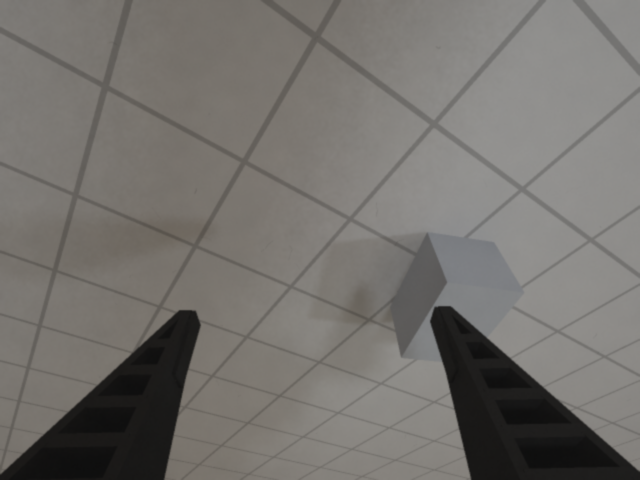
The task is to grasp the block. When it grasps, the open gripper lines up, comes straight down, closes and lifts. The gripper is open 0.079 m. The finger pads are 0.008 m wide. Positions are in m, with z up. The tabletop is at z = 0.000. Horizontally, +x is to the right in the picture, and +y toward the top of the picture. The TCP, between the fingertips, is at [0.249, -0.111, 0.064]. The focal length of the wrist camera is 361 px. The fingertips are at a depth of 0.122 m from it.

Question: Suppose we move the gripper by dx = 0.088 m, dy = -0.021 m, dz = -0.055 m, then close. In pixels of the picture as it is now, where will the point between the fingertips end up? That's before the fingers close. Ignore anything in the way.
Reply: [491, 250]

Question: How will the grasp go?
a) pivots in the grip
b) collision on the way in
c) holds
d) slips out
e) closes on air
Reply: d

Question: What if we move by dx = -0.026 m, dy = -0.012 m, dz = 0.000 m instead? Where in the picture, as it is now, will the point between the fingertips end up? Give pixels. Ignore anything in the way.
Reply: [242, 339]

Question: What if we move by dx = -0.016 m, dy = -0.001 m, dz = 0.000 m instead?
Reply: [269, 318]
